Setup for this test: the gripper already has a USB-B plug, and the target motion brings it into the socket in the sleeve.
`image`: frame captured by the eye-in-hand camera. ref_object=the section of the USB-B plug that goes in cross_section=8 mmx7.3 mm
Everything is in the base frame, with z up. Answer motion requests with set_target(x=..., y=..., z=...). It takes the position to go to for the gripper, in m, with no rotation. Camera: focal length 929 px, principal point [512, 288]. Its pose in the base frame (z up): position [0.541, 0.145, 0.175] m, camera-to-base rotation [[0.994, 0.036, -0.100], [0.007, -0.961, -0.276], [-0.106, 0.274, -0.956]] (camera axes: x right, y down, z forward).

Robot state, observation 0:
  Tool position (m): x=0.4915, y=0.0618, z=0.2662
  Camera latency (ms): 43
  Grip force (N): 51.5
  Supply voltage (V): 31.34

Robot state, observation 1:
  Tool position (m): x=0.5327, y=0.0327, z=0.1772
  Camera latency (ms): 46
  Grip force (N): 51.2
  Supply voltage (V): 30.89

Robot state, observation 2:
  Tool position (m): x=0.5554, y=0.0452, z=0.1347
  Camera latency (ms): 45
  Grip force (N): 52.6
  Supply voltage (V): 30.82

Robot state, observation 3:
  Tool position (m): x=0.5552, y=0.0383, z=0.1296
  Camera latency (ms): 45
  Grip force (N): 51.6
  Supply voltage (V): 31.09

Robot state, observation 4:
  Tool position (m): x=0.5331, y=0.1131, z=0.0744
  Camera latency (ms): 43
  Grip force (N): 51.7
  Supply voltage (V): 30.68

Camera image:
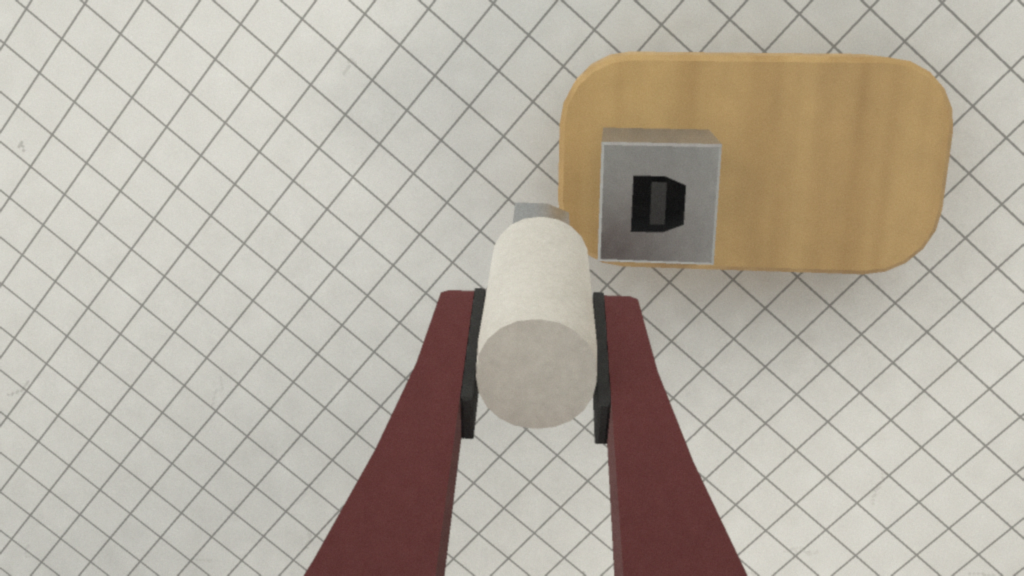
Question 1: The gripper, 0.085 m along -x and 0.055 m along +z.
set_target(x=0.4481, y=0.1131, z=0.1294)
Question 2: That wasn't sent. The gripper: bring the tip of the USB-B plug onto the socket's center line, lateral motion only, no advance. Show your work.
Now at x=0.5331, y=0.1131, z=0.0744
Move by x=0.0164, y=0.0015, z=0.0000
x: 0.5331 + 0.0164 = 0.5495
y: 0.1131 + 0.0015 = 0.1146
z: 0.0744 + 0.0000 = 0.0744
Answer: set_target(x=0.5495, y=0.1146, z=0.0744)
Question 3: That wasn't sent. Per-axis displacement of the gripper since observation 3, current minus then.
x=-0.0221, y=0.0748, z=-0.0552
